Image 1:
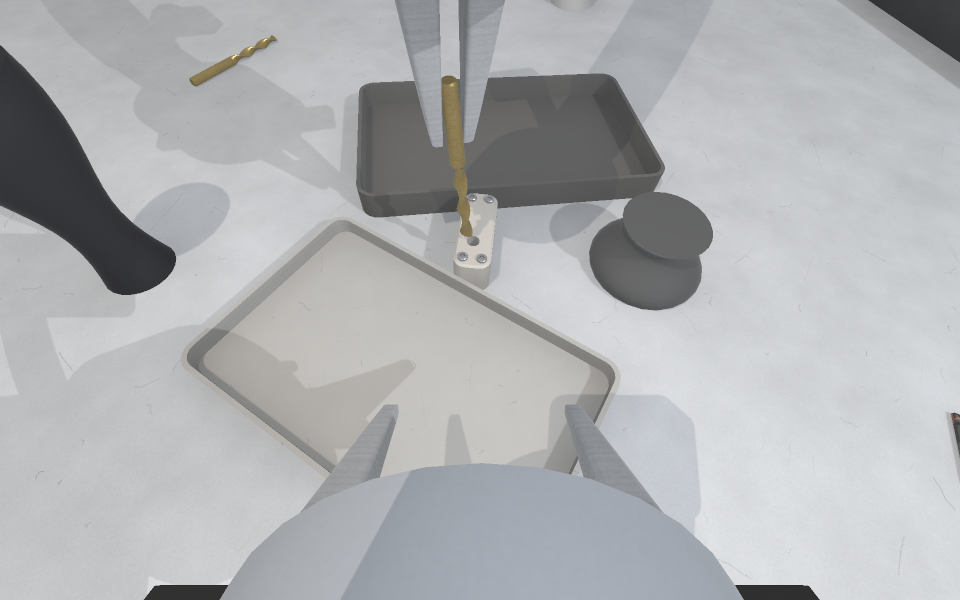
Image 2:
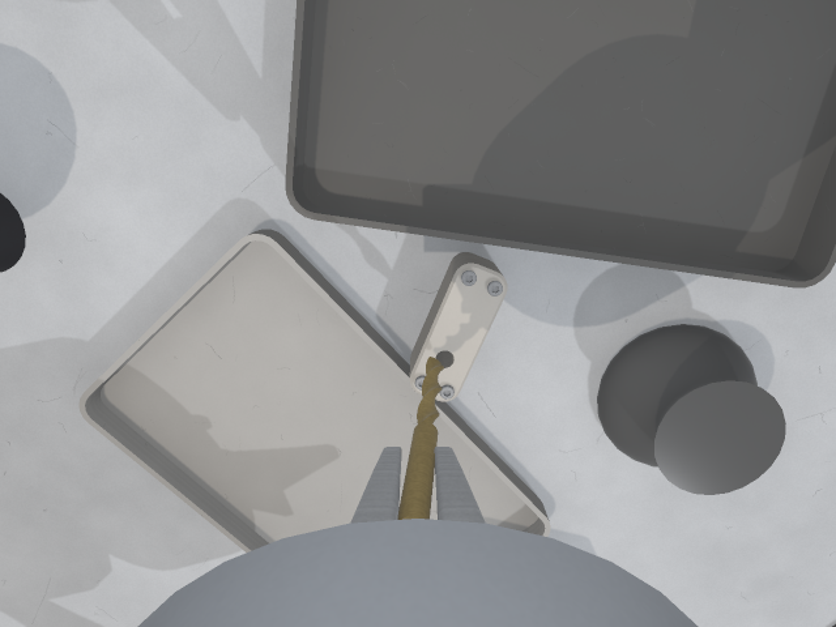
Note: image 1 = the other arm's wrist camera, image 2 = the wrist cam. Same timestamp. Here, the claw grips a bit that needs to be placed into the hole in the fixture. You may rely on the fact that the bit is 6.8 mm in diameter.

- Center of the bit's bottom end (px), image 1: [466, 234]
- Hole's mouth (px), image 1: [473, 241]
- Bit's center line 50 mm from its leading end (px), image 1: [457, 160]
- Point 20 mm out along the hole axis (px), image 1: [474, 215]
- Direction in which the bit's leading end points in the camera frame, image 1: [0.05, 0.52, 0.85]
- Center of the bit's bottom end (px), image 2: [435, 363]
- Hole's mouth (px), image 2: [444, 359]
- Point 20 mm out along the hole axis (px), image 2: [447, 382]
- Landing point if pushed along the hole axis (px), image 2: [435, 357]
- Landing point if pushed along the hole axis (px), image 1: [466, 241]
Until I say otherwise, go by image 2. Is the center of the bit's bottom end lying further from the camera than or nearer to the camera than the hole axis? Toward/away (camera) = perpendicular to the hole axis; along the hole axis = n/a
Nearer
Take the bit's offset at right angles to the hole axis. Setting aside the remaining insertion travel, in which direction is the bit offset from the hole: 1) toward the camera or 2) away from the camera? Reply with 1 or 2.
1
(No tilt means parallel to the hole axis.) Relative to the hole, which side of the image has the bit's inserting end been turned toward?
Right
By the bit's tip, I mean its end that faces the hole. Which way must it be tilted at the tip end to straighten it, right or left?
left
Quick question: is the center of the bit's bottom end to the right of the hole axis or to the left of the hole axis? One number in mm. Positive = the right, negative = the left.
-3.5
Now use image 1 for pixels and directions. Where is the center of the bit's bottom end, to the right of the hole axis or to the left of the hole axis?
Left
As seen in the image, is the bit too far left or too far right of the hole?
Too far left
